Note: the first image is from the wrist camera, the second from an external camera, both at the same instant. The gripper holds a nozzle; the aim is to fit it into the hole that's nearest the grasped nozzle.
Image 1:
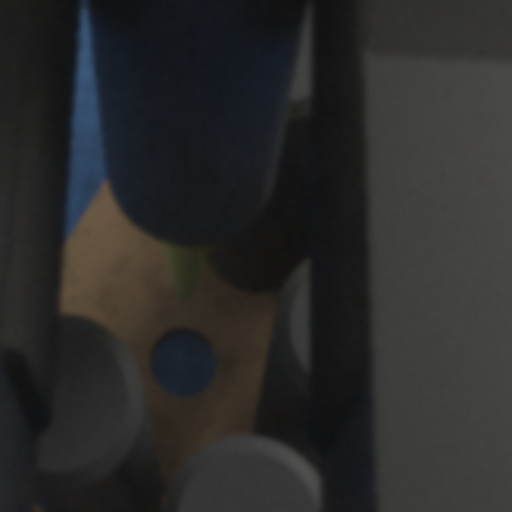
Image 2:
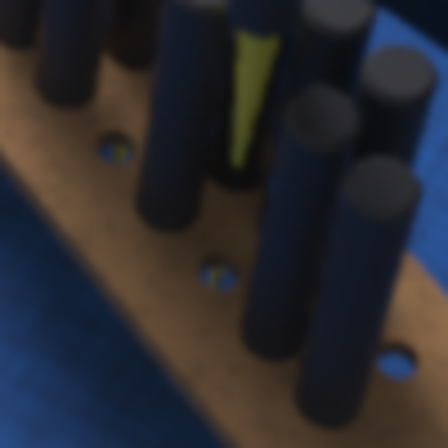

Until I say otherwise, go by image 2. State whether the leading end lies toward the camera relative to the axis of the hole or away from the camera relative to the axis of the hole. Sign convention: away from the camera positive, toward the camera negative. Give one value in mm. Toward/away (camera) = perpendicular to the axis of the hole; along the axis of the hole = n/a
0.6
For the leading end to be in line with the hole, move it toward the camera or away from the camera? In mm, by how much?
0.6 mm toward
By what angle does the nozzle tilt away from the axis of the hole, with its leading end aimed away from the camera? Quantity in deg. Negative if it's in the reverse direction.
-1
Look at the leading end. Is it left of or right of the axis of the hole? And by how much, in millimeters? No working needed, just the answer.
0.6 mm left
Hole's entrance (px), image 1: [183, 361]
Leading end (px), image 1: [184, 293]
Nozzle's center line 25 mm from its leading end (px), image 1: [187, 217]
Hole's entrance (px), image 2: [219, 271]
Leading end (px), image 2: [237, 162]
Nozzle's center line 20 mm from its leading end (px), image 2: [250, 86]
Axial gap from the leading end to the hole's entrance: 30.9 mm
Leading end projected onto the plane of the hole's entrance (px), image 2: [216, 267]
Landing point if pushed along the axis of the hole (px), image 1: [187, 354]
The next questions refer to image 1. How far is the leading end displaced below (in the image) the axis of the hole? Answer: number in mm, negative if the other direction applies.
-0.7
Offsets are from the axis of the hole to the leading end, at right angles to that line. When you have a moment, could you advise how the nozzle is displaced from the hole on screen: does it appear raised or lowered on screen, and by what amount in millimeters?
Raised, 0.7 mm
